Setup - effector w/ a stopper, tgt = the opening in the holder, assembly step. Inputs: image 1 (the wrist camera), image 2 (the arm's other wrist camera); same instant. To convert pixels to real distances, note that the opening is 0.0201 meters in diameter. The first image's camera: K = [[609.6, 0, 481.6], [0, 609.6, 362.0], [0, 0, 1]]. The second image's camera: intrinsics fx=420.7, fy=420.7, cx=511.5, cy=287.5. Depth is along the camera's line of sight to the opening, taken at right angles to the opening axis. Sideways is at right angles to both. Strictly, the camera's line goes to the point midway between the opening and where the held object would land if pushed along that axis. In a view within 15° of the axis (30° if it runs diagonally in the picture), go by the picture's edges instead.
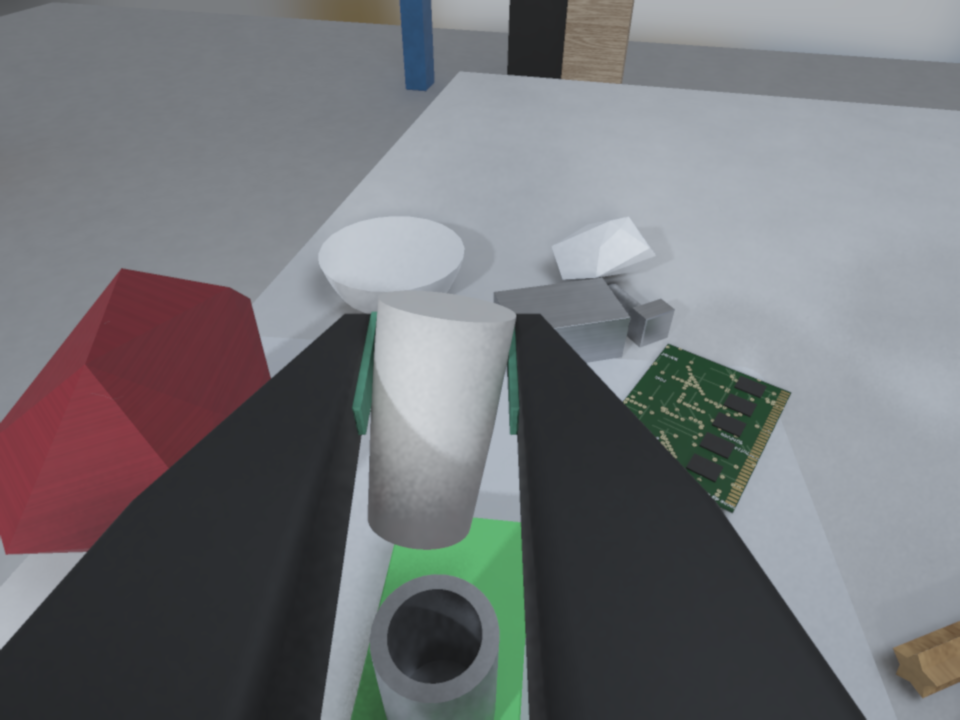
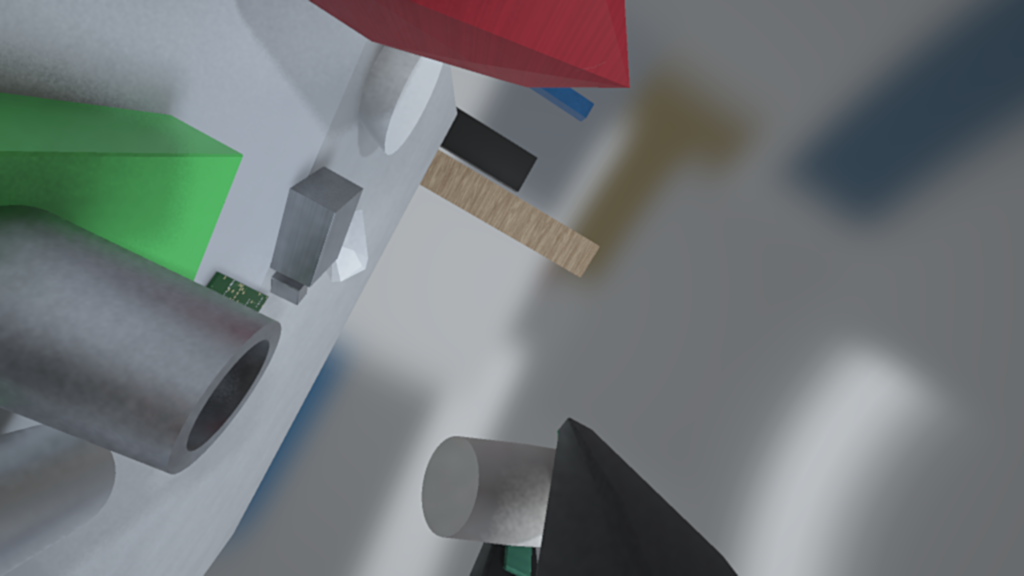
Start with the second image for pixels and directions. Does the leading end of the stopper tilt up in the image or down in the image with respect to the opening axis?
down
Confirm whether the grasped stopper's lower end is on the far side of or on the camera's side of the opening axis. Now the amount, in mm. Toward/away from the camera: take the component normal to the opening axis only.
camera's side, 0.6 mm
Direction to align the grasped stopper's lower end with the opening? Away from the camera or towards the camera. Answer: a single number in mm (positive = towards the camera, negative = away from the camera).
-0.6
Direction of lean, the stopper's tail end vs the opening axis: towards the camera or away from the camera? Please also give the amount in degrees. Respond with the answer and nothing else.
away, 23°
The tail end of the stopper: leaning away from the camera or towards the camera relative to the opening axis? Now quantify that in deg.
away, 23°
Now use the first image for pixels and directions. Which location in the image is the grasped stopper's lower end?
(419, 519)
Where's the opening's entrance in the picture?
(434, 633)
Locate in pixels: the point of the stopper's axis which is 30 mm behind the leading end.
(442, 347)
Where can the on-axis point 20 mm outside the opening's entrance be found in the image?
(430, 584)
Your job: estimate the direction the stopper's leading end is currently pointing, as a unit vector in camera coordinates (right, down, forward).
[-0.14, 0.95, 0.27]
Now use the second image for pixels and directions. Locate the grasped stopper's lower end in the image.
(448, 483)
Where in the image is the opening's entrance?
(232, 392)
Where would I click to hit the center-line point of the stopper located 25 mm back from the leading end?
(538, 494)
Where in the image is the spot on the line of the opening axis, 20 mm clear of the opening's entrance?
(342, 440)
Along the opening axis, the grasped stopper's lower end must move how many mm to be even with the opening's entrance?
41.0 mm
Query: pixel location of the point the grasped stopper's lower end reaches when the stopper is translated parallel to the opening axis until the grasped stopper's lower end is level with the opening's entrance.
(233, 389)
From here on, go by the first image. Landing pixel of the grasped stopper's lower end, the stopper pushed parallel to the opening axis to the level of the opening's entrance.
(431, 633)
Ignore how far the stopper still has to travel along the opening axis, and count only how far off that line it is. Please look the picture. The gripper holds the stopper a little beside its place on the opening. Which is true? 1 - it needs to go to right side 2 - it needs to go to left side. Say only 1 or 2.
1
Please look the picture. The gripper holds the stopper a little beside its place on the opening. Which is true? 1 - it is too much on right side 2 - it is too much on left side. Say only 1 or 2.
2
